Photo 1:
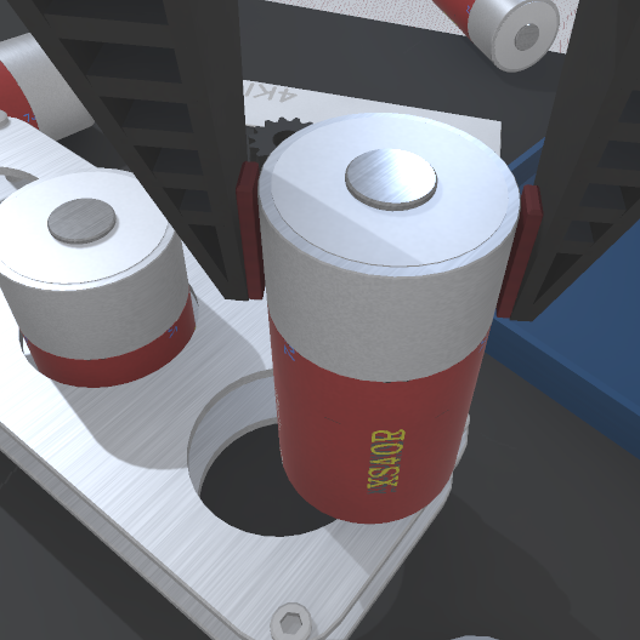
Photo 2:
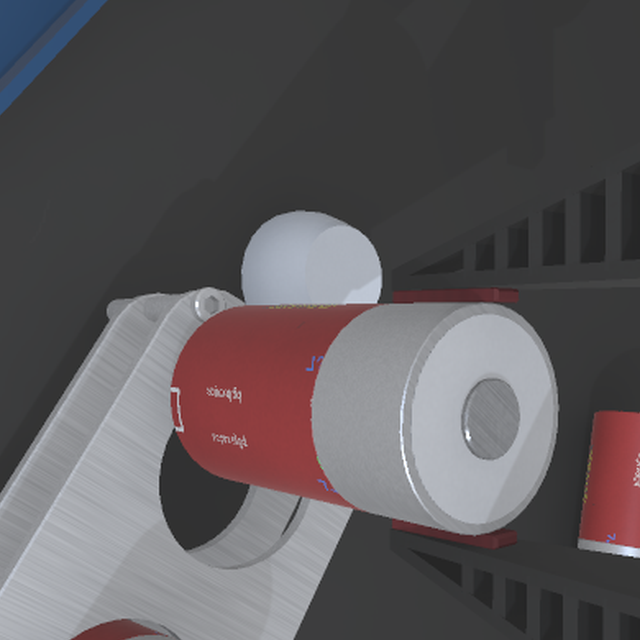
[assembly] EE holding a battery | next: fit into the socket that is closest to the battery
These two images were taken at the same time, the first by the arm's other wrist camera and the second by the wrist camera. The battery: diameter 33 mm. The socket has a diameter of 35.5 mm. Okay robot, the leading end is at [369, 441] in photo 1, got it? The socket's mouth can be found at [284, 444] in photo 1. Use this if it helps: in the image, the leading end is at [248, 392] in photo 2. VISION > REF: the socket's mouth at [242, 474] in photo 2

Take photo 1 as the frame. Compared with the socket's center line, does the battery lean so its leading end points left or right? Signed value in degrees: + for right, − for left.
+2

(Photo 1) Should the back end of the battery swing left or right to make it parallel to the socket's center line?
right

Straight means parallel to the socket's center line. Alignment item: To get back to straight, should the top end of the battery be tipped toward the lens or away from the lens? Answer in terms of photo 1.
The top end should be tipped 2° toward the lens.

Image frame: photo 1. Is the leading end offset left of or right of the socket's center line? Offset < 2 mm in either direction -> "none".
right
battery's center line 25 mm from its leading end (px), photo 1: [376, 359]
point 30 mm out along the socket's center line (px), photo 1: [282, 348]
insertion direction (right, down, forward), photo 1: [-0.11, 0.67, 0.73]
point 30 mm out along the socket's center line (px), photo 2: [344, 490]
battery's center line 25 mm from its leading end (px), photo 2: [330, 401]
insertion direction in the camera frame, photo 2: [-0.70, 0.02, 0.71]
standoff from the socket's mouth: 0.0028 m
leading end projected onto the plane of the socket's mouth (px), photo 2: [239, 392]
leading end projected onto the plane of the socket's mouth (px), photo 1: [368, 448]

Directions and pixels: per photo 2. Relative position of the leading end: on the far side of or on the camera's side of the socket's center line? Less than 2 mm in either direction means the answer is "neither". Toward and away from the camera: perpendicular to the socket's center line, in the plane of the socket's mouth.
camera's side

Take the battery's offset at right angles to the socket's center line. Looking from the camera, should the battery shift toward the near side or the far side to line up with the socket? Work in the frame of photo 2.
Far side
